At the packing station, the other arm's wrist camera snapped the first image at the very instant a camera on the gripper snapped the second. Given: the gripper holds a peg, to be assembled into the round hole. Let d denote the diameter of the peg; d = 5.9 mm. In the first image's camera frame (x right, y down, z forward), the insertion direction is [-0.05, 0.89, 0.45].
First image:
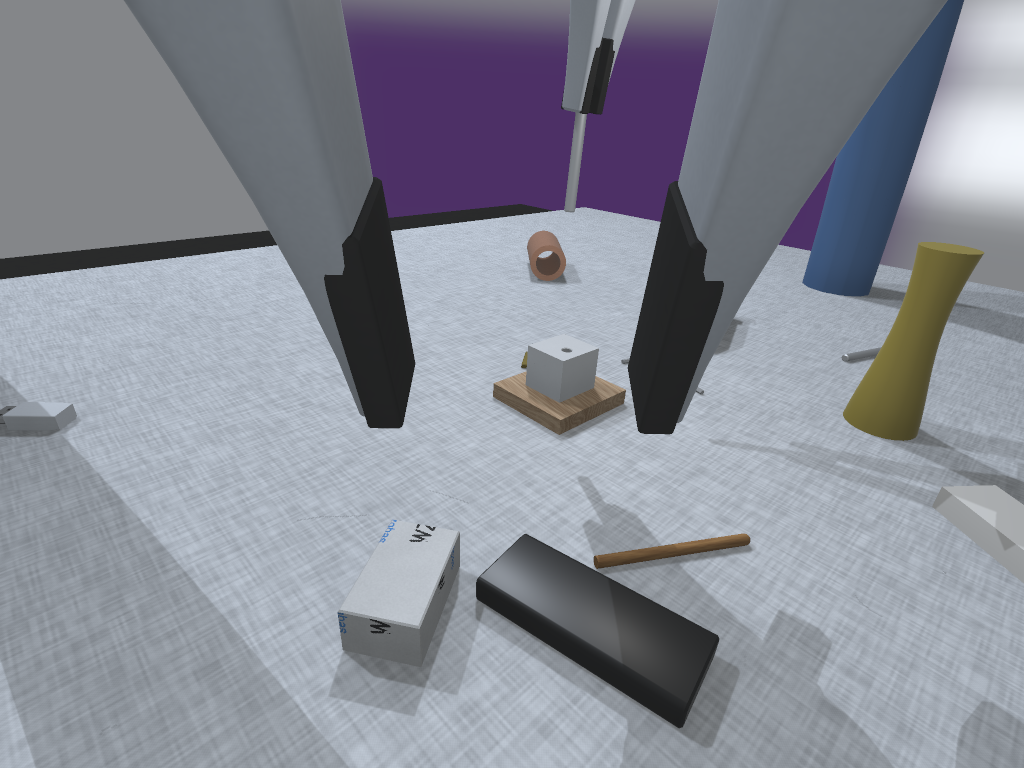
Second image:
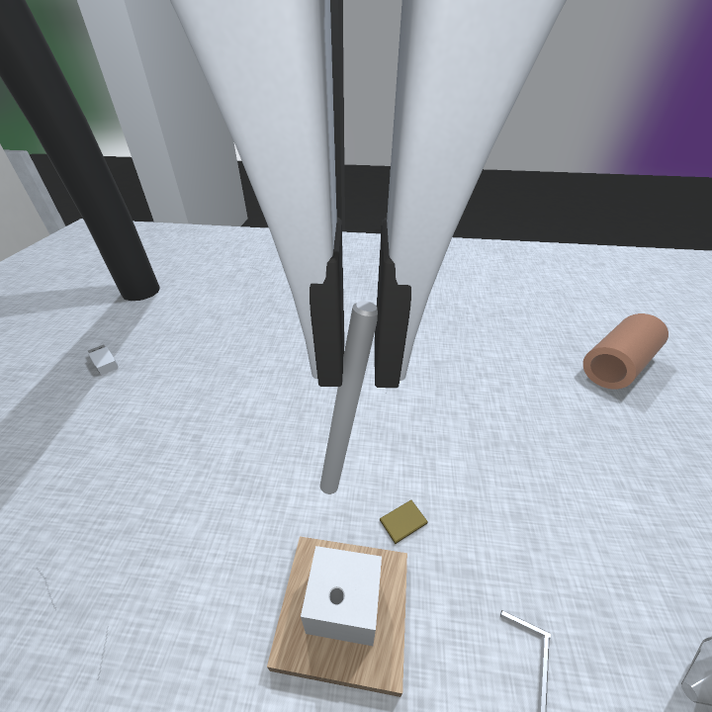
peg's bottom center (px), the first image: (569, 212)
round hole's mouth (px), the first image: (567, 350)
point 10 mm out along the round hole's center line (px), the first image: (568, 334)
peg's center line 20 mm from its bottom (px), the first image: (574, 173)
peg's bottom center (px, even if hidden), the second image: (328, 487)
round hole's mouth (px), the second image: (336, 595)
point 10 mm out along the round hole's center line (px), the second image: (336, 588)
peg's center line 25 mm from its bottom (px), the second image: (339, 435)
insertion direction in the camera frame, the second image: [0.00, 0.76, 0.65]
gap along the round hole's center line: 0.0803 m
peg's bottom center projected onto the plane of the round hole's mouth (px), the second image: (335, 579)
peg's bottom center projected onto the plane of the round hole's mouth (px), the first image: (557, 347)

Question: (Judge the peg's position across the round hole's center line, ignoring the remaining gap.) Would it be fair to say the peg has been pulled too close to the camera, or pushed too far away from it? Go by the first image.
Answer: pushed

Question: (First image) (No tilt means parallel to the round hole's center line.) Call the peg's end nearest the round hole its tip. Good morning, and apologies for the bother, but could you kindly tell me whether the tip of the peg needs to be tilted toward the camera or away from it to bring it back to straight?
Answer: Away

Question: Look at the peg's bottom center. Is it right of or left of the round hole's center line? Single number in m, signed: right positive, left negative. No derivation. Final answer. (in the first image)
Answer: -0.0061

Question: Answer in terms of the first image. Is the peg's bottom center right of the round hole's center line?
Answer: no

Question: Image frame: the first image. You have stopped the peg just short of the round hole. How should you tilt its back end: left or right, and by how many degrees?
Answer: Left, 2°
